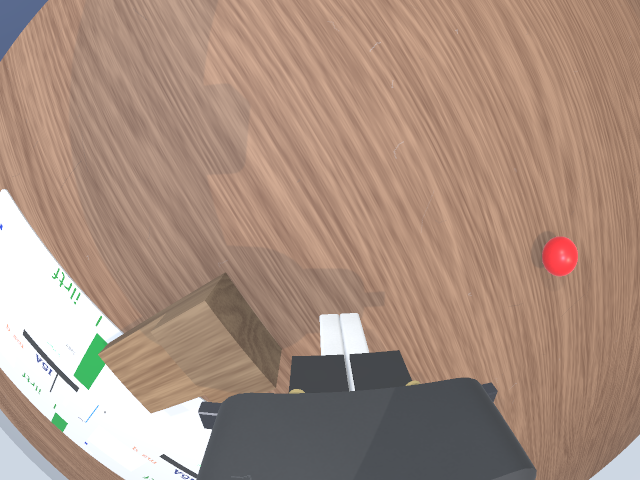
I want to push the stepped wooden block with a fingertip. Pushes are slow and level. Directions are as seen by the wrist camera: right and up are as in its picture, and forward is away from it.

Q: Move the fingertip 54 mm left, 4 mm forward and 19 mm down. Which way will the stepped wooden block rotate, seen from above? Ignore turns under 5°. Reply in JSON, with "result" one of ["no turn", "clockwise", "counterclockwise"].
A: {"result": "no turn"}

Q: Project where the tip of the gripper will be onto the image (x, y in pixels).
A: (236, 351)

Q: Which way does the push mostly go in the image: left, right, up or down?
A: left

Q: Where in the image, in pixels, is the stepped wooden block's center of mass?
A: (189, 354)
